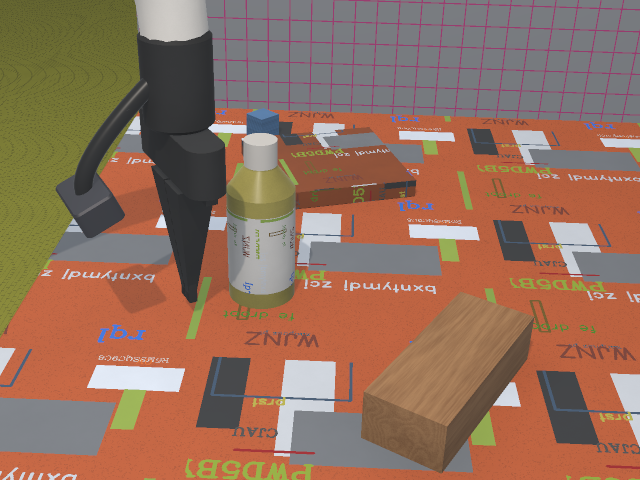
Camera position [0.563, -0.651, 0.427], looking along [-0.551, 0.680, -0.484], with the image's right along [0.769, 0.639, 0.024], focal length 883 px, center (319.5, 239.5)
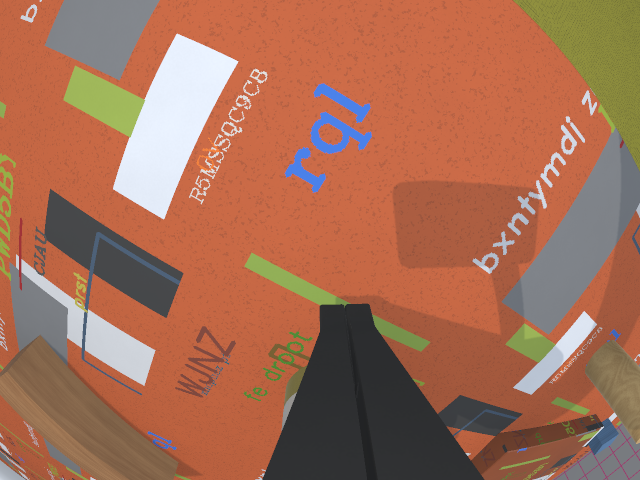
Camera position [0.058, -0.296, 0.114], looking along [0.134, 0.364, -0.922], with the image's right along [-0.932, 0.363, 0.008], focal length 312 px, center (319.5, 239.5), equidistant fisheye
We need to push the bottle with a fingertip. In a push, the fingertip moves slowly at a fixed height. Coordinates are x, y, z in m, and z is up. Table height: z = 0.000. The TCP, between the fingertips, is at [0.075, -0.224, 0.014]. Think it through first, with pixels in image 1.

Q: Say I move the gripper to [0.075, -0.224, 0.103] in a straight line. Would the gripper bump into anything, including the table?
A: Path of the gripper's tip: [189, 297] to [184, 204]
Height above the table: 0.014 m to 0.103 m
Nothing is in the way.
Answer: No.
